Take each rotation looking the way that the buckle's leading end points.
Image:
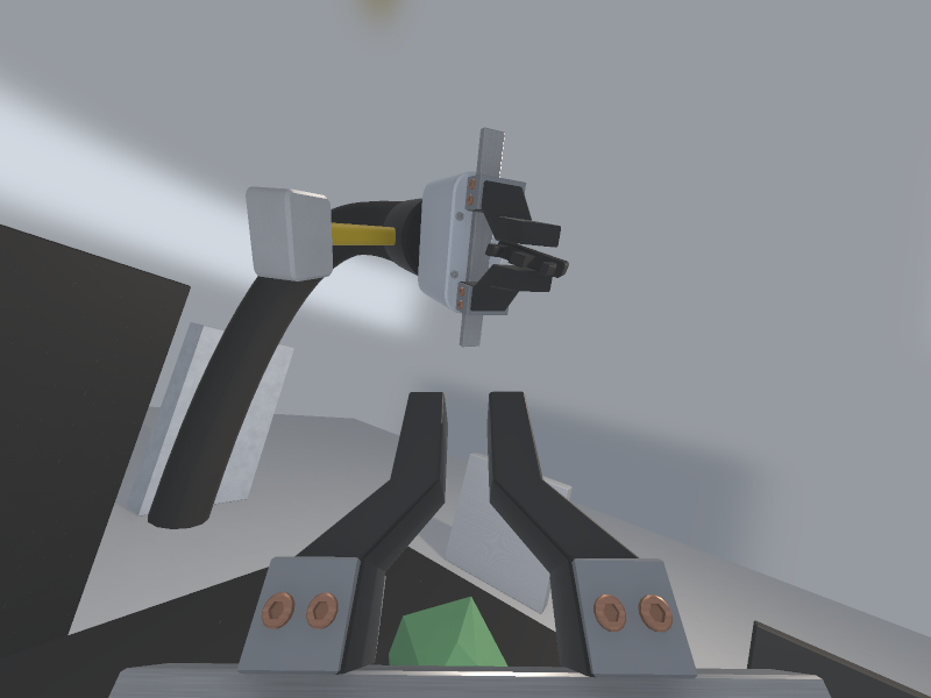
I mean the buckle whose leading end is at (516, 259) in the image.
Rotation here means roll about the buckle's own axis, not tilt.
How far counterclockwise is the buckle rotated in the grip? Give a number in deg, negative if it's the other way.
12
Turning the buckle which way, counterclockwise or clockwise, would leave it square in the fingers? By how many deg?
12 degrees clockwise
